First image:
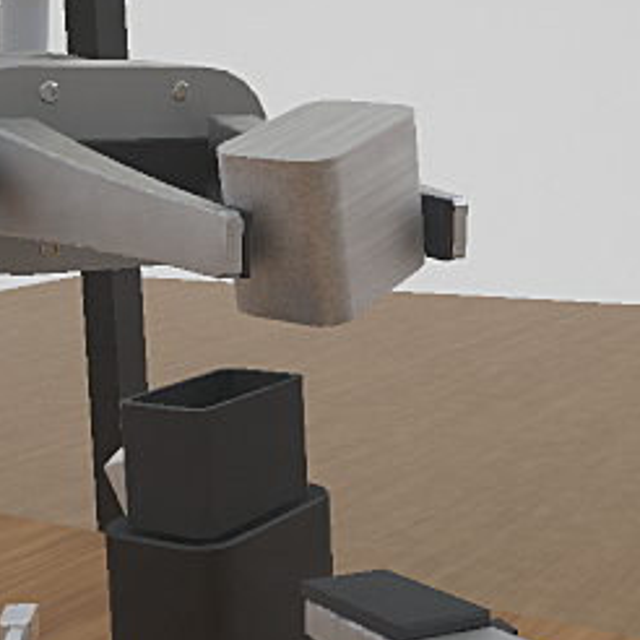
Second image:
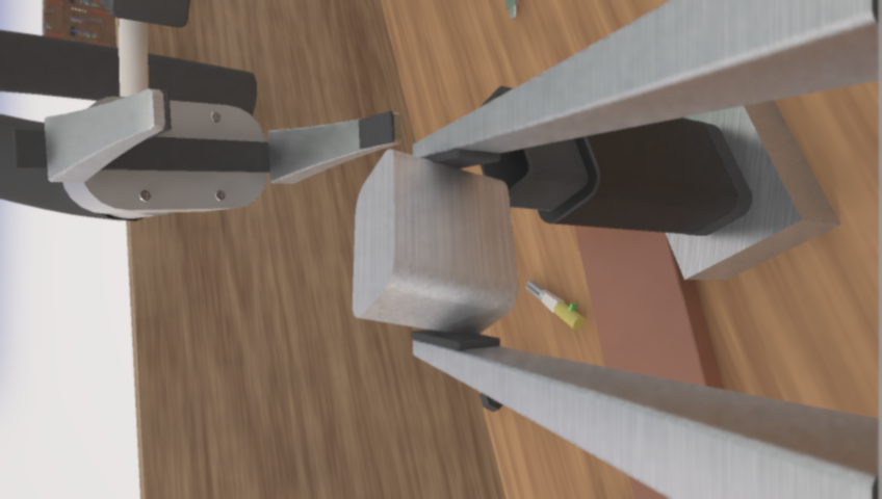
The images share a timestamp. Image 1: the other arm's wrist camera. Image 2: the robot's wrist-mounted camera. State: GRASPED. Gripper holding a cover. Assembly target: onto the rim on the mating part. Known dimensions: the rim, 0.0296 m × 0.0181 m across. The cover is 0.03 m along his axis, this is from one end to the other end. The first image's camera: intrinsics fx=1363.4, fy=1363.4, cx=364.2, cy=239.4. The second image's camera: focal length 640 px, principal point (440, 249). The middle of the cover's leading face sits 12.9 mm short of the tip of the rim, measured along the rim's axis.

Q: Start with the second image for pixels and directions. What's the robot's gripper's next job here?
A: Tilt the cover's tail end 8.1° down in the image and 11.9° closer to the camera, pivoting on its leading end. Shift the cover 0.0289 m up in the image and 0.0157 m farther from the camera. Then guide it straight on.
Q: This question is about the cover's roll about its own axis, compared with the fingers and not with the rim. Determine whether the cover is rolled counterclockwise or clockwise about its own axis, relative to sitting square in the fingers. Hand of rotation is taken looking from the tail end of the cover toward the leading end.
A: Counterclockwise
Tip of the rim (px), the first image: (214, 388)
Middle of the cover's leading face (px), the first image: (333, 284)
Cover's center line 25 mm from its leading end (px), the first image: (321, 154)
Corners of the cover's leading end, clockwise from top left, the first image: (224, 312), (329, 243), (436, 258), (338, 331)
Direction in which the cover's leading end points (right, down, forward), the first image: [0.08, 0.93, 0.35]
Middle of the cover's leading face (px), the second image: (487, 258)
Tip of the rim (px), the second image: (498, 145)
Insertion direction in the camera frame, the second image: [0.81, 0.03, 0.58]
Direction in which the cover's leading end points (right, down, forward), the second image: [0.89, 0.20, 0.41]
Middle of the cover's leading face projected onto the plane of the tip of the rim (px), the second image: (526, 259)
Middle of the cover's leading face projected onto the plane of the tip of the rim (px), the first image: (336, 352)
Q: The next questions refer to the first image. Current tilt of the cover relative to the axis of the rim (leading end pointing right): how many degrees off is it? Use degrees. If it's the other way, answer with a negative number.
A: 3.6
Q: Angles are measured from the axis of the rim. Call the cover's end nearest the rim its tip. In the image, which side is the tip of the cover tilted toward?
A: Right
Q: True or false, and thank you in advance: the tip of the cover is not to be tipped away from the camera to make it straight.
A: True
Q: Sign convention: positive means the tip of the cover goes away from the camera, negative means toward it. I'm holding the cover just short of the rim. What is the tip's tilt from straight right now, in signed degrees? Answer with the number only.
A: 13.9
